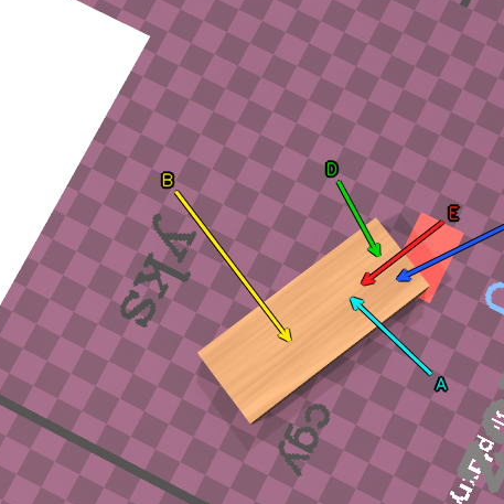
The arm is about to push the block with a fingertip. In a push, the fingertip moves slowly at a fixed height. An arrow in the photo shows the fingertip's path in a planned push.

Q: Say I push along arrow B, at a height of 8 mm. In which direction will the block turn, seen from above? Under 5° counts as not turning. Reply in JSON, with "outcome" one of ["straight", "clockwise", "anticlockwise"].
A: {"outcome": "anticlockwise"}
